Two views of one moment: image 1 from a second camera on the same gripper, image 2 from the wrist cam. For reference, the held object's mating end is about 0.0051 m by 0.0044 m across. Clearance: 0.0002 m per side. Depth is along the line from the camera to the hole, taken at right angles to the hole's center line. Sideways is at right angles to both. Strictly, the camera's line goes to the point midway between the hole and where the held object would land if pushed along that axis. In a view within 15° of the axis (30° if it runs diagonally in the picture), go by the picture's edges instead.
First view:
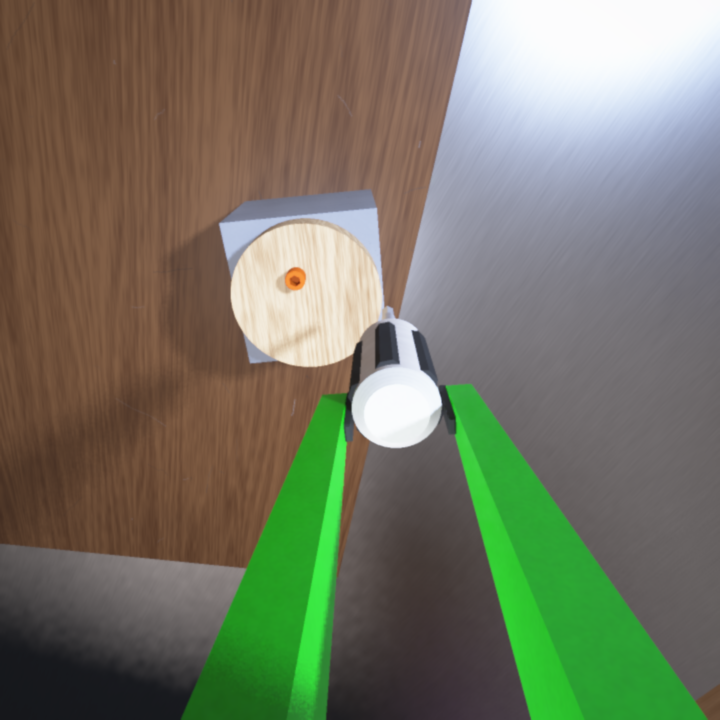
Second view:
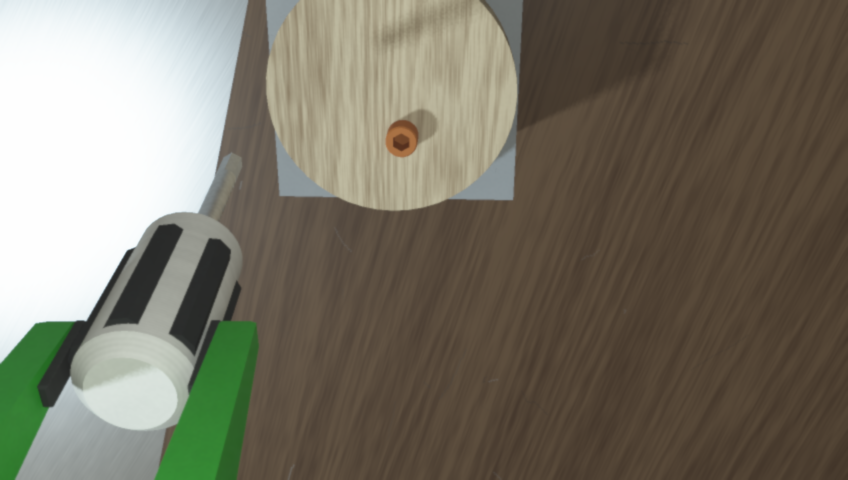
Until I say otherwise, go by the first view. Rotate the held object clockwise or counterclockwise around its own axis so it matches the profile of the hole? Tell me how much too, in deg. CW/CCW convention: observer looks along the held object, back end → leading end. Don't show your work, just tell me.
0 degrees

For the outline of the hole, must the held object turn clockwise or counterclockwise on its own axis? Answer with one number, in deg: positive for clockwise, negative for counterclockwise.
0

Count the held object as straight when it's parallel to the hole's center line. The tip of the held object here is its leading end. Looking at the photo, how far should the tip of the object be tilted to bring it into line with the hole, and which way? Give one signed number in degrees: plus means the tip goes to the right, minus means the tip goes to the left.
-3°

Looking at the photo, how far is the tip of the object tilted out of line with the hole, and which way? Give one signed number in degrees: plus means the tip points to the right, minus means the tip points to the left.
3°

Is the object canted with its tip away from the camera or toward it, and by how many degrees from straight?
Tip away from the camera, 5°

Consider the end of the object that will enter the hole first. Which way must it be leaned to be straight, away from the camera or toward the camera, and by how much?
Toward the camera, 5°
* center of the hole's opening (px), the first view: (294, 281)
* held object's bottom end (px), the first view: (387, 311)
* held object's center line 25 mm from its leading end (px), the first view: (389, 330)
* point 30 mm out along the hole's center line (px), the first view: (287, 303)
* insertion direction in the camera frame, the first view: [-0.03, -0.45, 0.89]
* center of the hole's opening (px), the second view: (401, 142)
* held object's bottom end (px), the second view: (233, 161)
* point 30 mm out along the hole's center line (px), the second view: (393, 178)
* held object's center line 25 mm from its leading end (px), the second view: (212, 208)
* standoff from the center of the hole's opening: 35.1 mm
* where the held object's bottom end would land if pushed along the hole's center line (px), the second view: (262, 121)
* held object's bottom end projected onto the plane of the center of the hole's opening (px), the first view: (382, 284)
